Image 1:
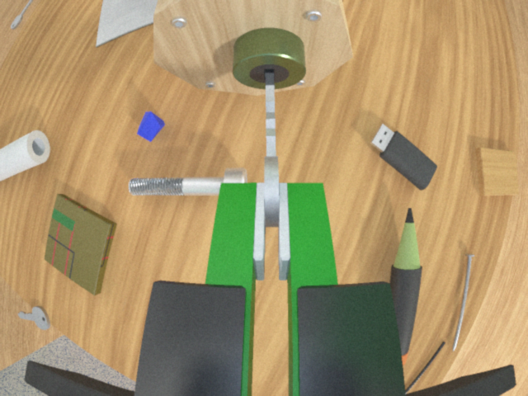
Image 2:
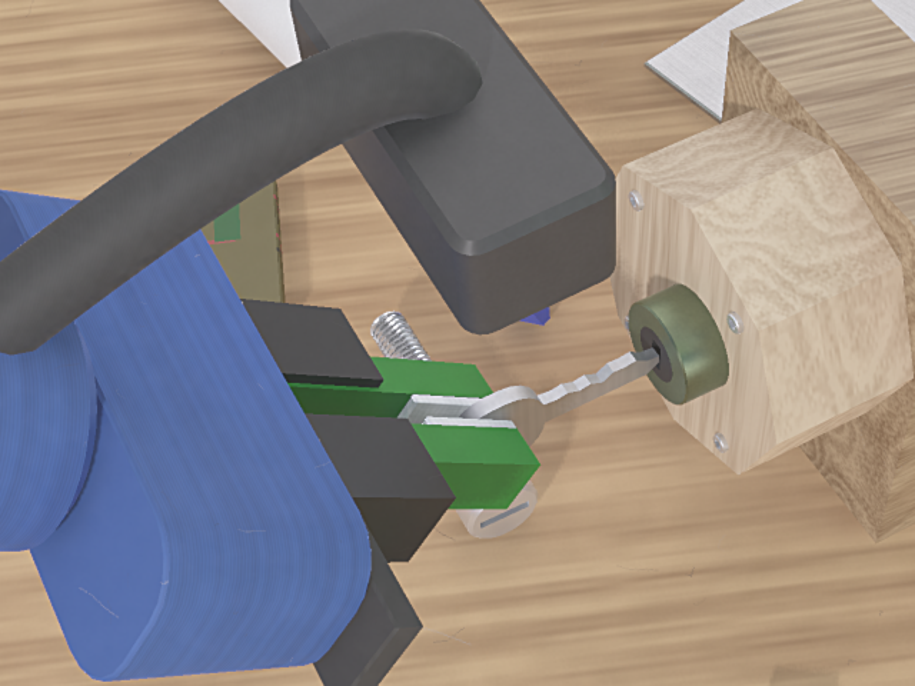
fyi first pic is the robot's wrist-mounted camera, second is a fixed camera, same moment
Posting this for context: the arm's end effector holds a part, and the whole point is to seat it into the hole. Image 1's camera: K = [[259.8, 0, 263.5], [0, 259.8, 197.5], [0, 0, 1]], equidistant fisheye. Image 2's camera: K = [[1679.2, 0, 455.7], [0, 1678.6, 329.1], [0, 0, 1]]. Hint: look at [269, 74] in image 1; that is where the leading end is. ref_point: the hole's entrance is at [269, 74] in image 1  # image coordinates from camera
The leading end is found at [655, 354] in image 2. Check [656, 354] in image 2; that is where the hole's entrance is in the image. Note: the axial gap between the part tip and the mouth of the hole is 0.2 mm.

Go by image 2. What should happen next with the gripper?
It's lined up and straight, so push it straight in.
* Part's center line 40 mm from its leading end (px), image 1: [271, 199]
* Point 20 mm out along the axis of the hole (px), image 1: [269, 132]
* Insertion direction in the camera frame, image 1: [0.00, -1.00, 0.04]
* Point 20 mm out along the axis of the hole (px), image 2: [573, 392]
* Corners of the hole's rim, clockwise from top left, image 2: [652, 338], [661, 349], [659, 370], [651, 359]
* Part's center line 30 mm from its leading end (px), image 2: [531, 413]
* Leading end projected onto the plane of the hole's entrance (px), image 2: [656, 354]
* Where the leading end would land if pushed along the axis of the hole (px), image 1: [269, 74]
